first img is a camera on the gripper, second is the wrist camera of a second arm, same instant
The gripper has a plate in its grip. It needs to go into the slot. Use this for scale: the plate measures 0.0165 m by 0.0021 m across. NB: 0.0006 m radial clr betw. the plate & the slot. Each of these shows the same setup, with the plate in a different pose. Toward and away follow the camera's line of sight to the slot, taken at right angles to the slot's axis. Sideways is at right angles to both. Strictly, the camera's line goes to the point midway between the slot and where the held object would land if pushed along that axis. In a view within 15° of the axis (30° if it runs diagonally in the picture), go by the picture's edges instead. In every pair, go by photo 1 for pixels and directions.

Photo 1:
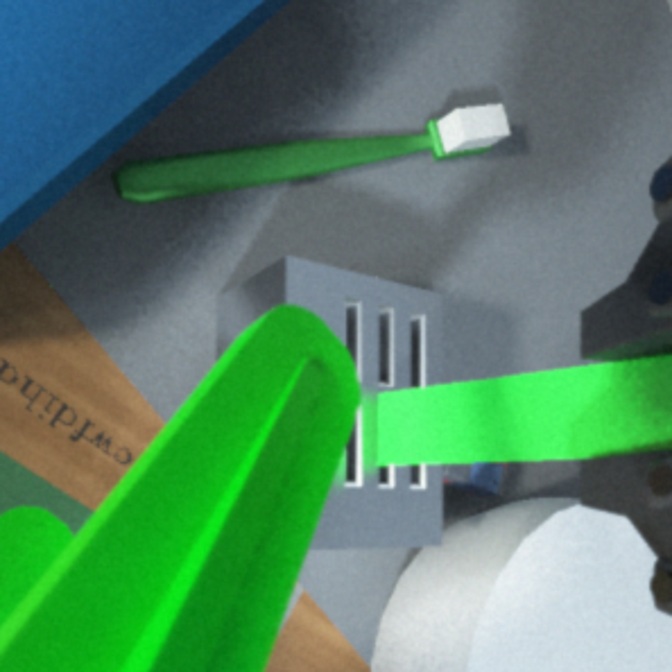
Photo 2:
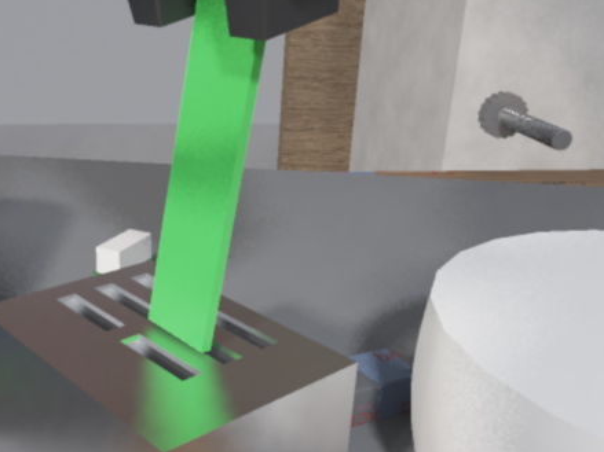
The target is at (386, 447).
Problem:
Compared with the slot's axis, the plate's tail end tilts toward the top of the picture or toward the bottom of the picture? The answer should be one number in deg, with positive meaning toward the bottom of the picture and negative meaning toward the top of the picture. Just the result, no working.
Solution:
3.4
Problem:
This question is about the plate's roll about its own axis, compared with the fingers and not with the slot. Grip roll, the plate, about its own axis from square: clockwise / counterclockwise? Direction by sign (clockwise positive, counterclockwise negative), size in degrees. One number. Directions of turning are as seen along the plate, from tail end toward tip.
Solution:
-0.1
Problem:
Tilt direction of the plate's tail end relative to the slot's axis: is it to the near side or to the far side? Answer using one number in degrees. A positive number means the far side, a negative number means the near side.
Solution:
8.5
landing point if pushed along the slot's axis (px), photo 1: (379, 430)
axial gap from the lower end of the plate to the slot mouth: 0.5 mm

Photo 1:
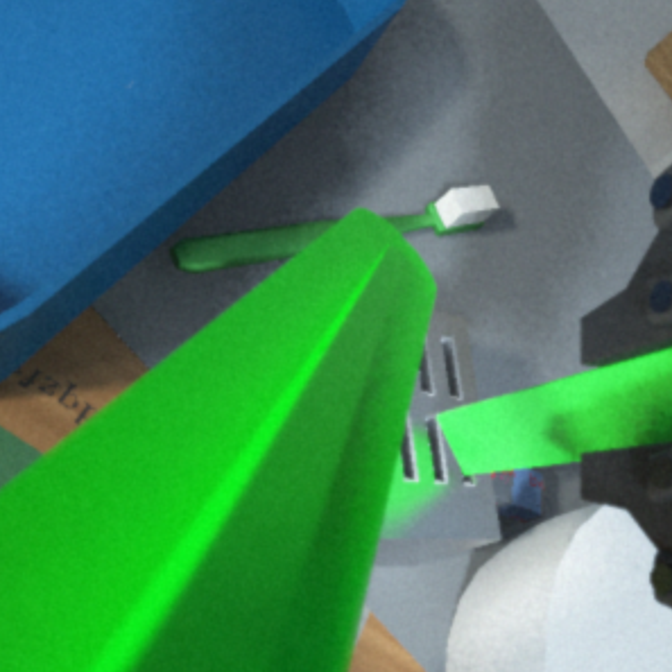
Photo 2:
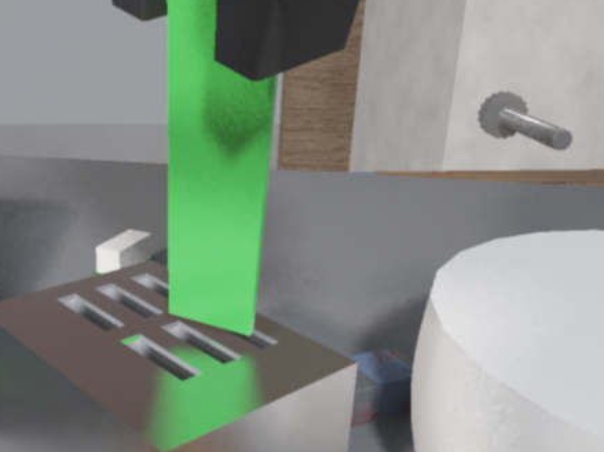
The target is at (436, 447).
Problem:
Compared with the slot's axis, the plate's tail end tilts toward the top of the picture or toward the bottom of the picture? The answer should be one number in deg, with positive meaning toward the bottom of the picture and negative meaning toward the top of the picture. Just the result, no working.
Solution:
7.8
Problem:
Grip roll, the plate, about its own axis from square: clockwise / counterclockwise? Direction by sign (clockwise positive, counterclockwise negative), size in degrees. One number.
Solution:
-29.8
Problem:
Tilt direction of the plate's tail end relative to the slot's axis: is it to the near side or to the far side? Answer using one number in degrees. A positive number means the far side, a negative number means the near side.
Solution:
-16.5
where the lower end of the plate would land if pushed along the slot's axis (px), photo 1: (444, 448)
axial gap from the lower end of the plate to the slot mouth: 3.6 mm

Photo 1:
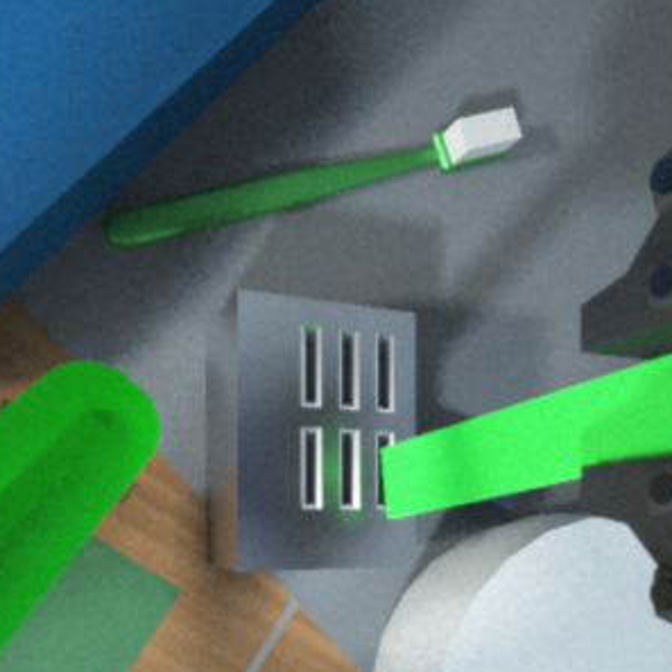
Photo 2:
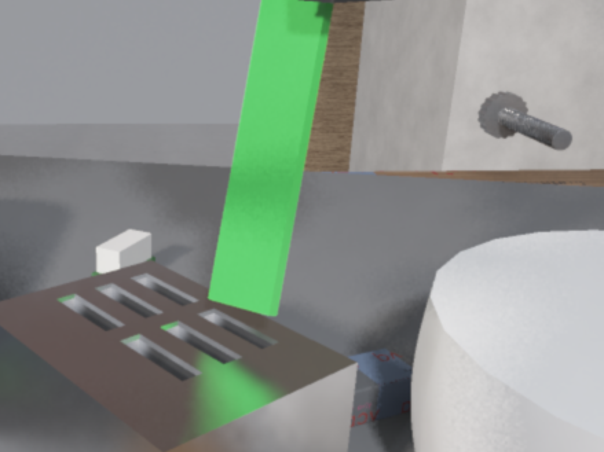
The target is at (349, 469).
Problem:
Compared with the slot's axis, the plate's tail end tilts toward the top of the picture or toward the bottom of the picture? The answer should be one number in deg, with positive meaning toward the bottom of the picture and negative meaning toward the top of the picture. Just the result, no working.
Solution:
-5.8
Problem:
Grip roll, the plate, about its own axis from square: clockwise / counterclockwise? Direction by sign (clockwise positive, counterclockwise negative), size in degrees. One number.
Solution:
1.5
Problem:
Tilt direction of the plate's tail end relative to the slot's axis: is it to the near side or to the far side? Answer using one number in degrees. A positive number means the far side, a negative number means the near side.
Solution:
20.5
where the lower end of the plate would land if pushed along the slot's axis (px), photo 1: (375, 485)
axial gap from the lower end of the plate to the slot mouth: 6.7 mm
